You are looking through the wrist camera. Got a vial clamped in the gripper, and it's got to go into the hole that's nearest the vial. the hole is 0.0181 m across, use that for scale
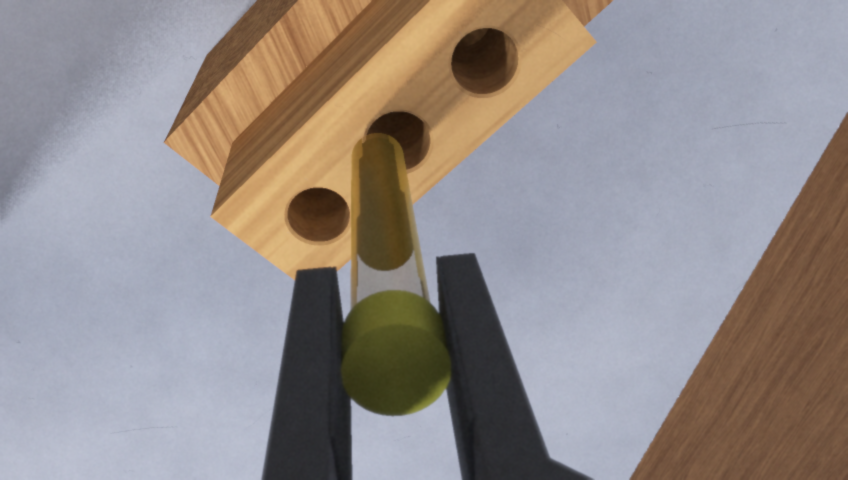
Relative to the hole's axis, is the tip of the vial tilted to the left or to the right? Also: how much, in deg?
0°
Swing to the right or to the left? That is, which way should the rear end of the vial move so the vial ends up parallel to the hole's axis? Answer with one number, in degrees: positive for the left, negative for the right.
0
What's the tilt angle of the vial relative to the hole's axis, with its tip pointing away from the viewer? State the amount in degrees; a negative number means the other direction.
6
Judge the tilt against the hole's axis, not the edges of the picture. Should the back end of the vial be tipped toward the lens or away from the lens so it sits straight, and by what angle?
Away from the lens, 6°
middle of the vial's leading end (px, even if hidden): (377, 156)
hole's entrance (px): (398, 143)
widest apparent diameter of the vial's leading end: 47 px
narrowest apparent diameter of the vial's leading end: 44 px
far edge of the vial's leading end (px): (380, 178)
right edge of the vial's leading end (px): (400, 153)
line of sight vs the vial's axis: 19°
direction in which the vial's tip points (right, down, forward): [-0.08, -0.43, 0.90]
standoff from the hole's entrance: 6.4 mm
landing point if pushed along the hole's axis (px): (376, 147)
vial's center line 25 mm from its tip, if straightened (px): (381, 200)
